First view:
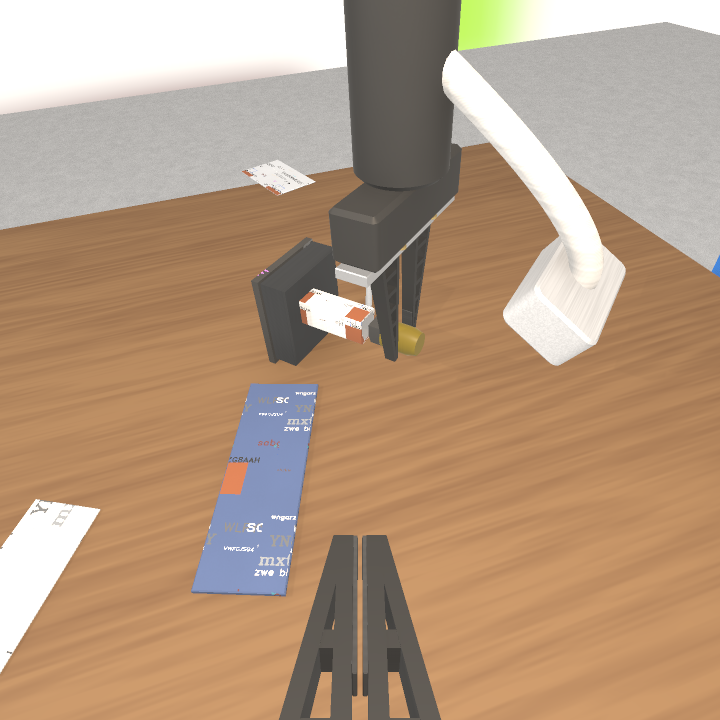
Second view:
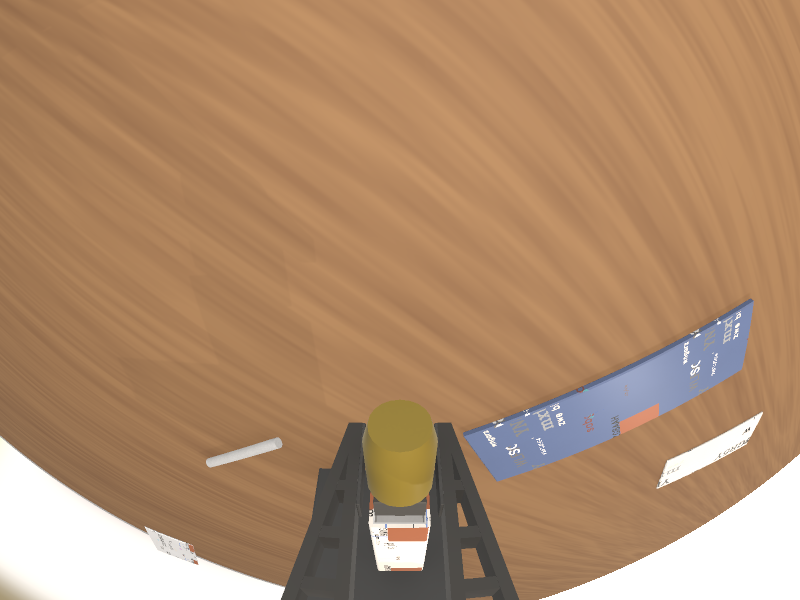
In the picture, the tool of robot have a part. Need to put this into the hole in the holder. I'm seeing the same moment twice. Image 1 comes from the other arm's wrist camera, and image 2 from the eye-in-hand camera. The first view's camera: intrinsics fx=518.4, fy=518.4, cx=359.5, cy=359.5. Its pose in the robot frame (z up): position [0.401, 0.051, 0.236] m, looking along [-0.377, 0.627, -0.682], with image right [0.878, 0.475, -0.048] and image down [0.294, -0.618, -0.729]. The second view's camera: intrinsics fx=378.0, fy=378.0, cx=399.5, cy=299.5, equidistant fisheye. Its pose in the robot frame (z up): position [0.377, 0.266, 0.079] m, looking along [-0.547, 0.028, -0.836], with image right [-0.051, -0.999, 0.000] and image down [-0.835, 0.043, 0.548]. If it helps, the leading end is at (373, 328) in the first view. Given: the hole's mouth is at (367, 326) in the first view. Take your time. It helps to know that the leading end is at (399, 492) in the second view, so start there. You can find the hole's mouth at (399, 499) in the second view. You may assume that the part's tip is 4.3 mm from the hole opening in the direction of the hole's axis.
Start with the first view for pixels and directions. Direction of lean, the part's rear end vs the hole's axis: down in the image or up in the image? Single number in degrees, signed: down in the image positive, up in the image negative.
0.2
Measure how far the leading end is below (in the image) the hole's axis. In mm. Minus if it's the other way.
0.1
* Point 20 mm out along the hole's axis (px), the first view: (396, 336)
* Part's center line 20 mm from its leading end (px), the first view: (402, 338)
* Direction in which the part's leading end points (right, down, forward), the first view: [-0.85, -0.33, 0.41]
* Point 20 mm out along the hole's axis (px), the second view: (399, 464)
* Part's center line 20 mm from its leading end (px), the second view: (399, 454)
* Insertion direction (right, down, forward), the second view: [0.00, 0.84, 0.55]
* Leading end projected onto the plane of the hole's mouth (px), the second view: (400, 499)
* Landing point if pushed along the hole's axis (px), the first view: (367, 326)
